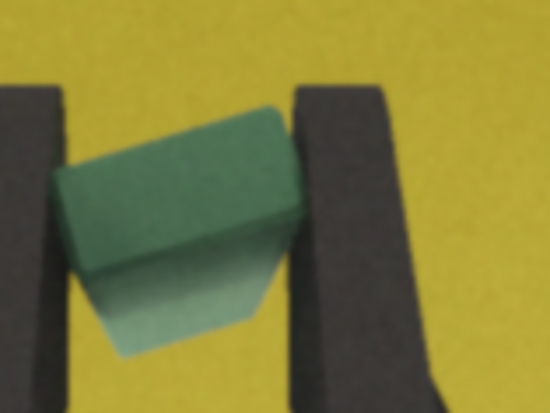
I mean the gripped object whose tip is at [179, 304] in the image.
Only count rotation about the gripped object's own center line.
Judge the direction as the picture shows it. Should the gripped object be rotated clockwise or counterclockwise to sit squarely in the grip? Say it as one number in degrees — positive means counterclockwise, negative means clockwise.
-17
